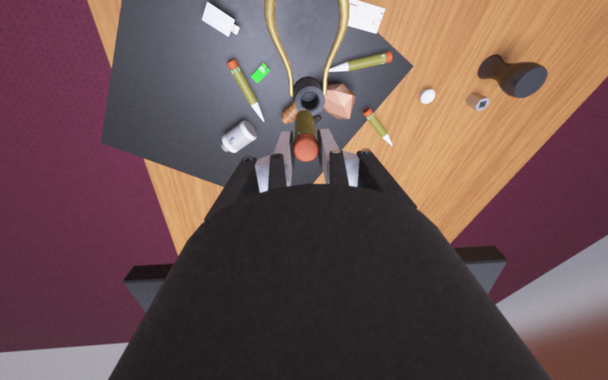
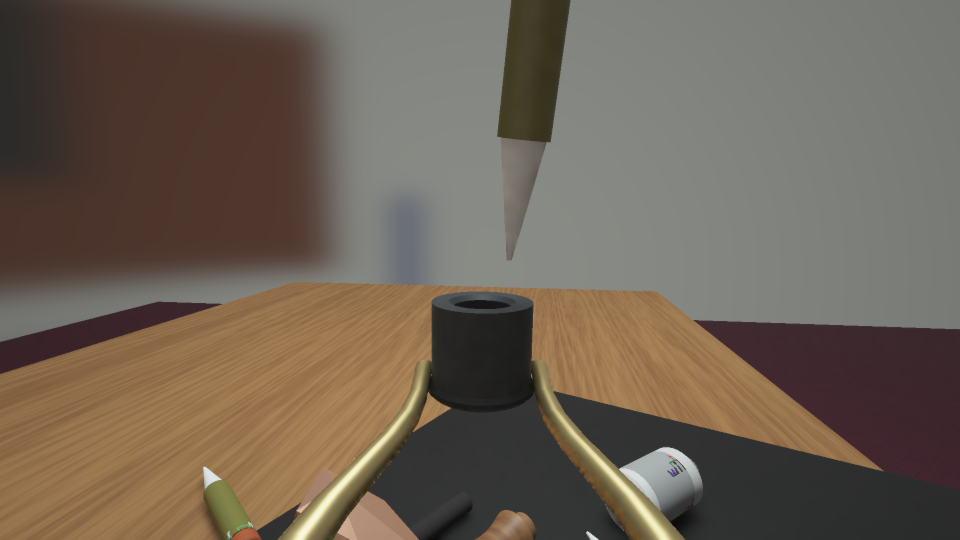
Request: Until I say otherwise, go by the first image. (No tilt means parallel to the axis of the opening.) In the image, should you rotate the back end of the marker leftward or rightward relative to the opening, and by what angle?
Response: Rightward, 2°

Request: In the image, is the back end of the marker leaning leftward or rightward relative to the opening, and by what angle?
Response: Leftward, 2°

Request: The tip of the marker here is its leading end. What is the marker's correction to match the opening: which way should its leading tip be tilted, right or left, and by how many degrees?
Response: Left, 2 degrees

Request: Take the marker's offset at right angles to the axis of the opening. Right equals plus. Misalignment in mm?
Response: -9.0 mm

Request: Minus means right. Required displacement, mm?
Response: -9.0 mm

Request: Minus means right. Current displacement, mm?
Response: 9.0 mm

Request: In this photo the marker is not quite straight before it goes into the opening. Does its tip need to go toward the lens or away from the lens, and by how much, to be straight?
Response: Toward the lens, 11°
